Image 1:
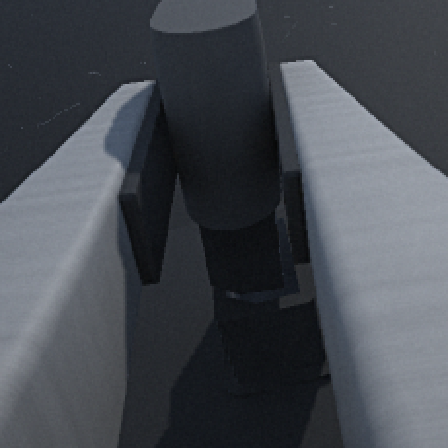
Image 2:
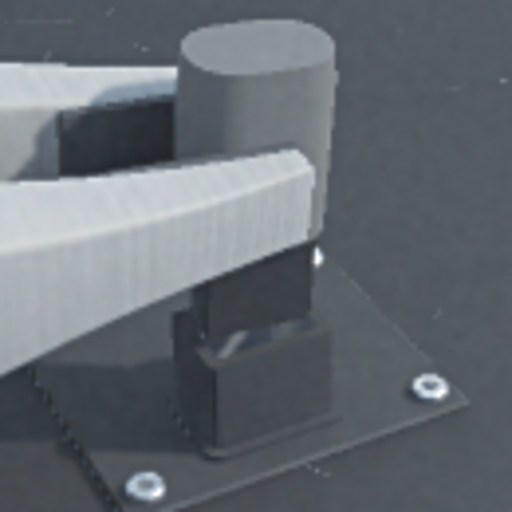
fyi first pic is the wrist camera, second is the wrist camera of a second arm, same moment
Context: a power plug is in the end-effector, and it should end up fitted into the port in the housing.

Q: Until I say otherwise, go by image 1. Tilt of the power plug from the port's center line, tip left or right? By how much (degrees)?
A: left, 5°

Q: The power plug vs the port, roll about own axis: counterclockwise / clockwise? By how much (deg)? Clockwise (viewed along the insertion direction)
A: clockwise, 3°

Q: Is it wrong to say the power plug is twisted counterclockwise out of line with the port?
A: Yes

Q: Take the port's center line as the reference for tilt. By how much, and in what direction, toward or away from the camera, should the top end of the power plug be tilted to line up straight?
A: 3° toward the camera

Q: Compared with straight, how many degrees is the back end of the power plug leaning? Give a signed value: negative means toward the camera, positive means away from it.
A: +3°
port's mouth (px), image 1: x=258, y=259
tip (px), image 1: x=246, y=255
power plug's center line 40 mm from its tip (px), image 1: x=214, y=62
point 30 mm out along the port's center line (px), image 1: x=224, y=132
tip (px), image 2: x=244, y=306
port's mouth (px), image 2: x=251, y=321
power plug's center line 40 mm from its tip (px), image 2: x=255, y=101
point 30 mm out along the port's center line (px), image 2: x=244, y=168
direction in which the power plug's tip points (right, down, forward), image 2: [-0.12, 0.77, 0.63]
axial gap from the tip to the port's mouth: 2.1 mm
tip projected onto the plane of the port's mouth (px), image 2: x=245, y=316
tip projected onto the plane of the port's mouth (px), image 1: x=248, y=263

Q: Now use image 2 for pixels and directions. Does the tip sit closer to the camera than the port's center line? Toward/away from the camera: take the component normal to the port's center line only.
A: no

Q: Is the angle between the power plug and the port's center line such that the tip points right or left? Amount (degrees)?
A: left, 5°
